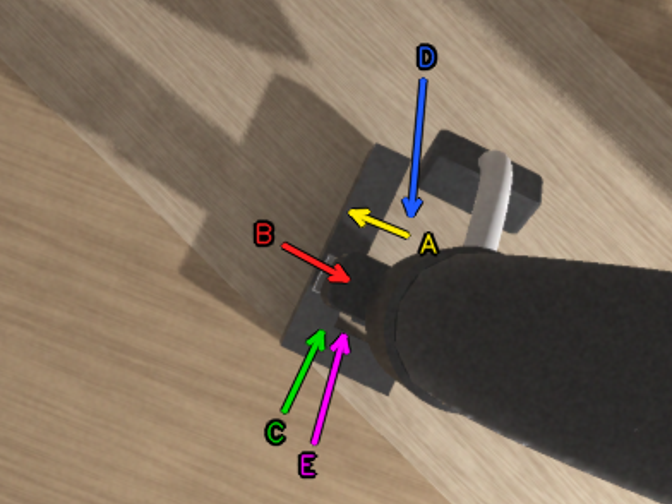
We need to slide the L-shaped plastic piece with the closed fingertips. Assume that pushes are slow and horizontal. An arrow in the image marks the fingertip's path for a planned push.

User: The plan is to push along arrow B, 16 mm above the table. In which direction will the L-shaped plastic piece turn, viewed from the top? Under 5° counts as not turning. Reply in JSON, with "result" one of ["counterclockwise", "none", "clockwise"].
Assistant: {"result": "none"}
